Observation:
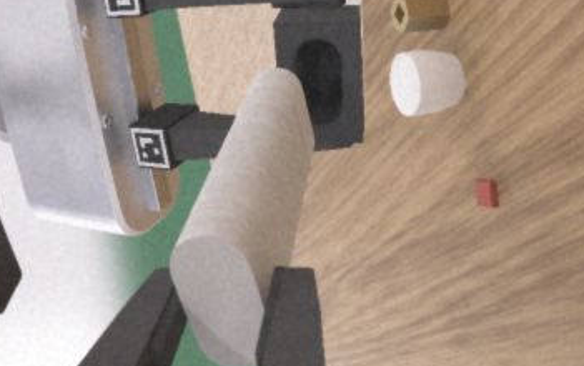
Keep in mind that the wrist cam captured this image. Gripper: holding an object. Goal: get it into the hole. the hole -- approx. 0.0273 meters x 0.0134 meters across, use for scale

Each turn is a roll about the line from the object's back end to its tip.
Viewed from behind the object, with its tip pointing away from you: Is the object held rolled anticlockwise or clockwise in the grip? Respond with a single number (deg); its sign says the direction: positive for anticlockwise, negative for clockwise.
9
